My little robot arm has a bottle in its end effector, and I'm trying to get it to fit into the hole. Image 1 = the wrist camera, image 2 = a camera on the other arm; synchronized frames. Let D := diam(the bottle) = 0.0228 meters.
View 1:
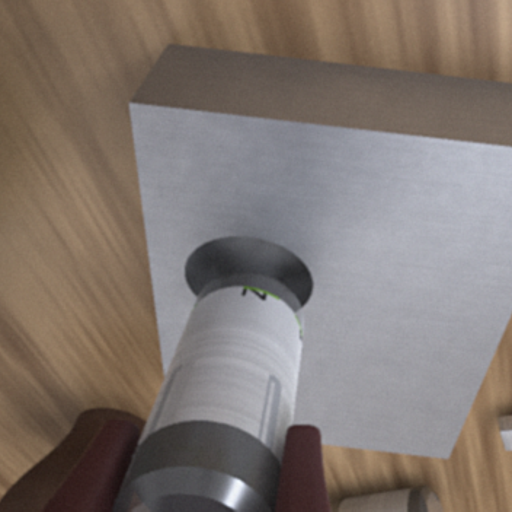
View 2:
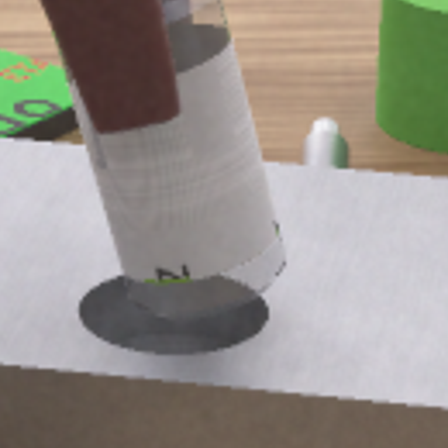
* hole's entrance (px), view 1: (248, 280)
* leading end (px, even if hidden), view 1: (250, 311)
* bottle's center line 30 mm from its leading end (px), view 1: (214, 450)
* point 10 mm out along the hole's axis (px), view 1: (238, 325)
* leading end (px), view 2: (211, 288)
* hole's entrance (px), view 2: (173, 310)
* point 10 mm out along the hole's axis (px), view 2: (174, 245)
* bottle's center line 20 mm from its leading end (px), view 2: (175, 156)
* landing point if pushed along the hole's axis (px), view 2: (211, 310)
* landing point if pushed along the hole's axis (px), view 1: (253, 297)
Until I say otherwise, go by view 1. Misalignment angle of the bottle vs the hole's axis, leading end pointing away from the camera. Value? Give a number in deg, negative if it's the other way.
15
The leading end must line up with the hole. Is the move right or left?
left
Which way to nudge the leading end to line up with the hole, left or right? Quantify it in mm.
left, 2 mm
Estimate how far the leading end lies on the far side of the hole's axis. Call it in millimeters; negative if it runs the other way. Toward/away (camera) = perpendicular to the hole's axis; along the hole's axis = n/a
5
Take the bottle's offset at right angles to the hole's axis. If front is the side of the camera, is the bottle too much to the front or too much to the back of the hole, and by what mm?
Too much to the back, 5 mm.
